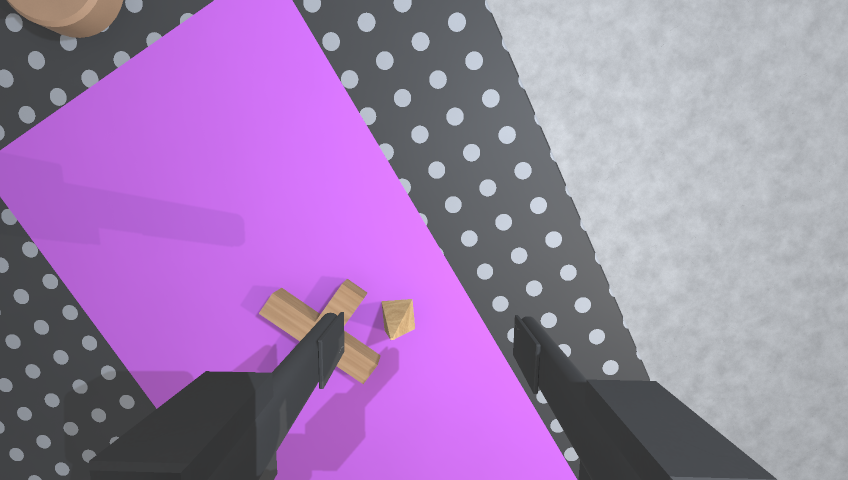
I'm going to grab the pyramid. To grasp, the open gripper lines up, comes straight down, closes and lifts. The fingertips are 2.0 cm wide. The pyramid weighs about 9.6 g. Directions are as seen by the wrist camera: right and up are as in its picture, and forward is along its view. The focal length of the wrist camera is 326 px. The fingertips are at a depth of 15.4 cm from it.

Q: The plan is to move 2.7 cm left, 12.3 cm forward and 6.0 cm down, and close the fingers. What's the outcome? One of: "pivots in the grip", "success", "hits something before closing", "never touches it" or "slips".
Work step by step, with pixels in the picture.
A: Open fingertips: (347, 361) and (441, 363)
Their height above the table: 3.3 cm
Way in: clear.
Between the pads: nothing. They close 1.3 cm to the side of it.
Answer: never touches it
